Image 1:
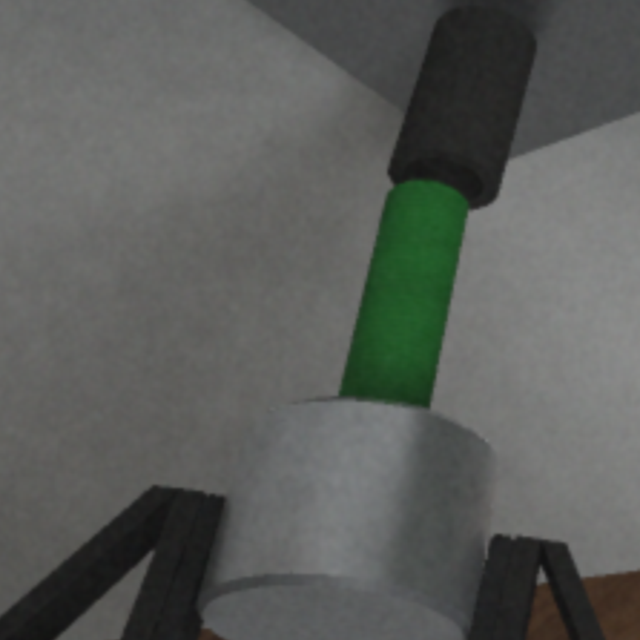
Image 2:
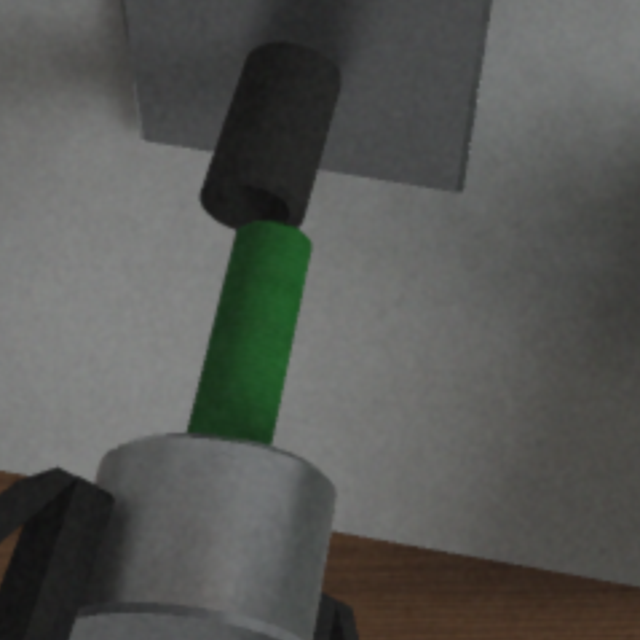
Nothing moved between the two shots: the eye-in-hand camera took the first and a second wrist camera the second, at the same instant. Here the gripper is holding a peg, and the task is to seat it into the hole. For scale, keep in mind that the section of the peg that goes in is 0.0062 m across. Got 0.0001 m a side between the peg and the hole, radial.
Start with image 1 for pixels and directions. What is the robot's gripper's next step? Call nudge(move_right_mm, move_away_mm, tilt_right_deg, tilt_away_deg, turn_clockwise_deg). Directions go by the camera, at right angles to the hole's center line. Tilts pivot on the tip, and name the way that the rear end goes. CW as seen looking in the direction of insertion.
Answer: nudge(0.7, 4.3, -4, 1, 0)
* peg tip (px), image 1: (428, 197)
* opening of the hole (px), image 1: (443, 180)
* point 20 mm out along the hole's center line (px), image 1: (371, 423)
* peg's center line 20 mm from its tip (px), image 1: (371, 460)
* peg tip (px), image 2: (274, 236)
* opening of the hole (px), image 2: (252, 207)
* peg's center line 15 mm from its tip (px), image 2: (233, 419)
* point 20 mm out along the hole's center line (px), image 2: (181, 435)
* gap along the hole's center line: 4.2 mm
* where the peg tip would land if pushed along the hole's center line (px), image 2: (287, 192)
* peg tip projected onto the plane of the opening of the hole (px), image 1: (442, 151)

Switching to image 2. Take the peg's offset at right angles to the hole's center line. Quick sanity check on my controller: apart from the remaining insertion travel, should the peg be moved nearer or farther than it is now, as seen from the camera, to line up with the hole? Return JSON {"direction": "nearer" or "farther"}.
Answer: {"direction": "farther"}
